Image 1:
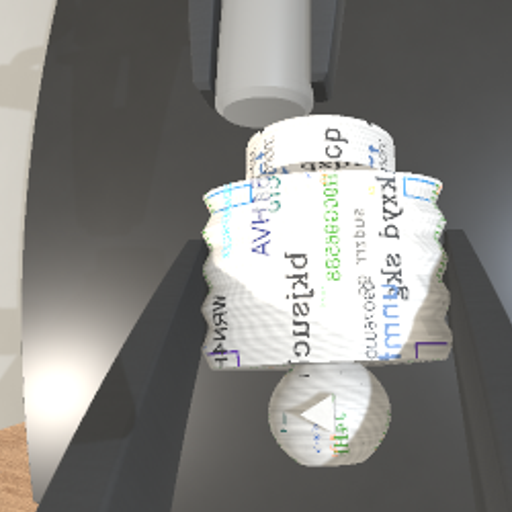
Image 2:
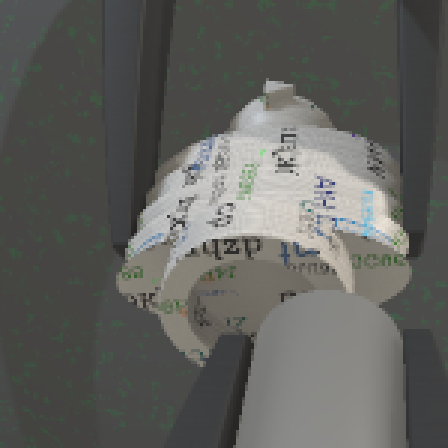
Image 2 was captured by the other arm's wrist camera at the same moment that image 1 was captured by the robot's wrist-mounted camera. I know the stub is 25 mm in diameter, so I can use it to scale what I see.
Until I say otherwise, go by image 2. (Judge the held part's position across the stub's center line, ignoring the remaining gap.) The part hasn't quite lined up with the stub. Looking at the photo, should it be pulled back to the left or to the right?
It should be pulled back to the right.

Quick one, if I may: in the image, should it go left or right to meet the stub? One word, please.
right

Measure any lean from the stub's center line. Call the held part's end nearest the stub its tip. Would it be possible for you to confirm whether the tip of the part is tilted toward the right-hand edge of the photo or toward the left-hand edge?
It is tilted toward the right-hand edge.

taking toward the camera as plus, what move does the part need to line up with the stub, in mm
+3.3 mm

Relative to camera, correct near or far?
Near

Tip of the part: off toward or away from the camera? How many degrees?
Away, 6°

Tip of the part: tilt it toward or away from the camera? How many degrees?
Toward, 6°

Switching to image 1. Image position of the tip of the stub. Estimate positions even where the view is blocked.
(264,113)

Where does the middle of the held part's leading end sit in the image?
(320,149)

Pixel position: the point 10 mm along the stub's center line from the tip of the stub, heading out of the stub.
(263,150)

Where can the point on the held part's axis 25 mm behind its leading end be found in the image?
(323,247)

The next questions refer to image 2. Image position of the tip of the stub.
(329,345)

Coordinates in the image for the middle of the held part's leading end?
(255,315)

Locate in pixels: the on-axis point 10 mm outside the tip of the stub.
(332,312)

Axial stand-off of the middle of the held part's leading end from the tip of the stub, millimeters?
10.4 mm

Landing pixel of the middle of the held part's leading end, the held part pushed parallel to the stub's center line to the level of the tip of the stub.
(247,349)

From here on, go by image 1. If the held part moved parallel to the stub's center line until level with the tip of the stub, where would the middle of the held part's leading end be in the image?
(320,110)
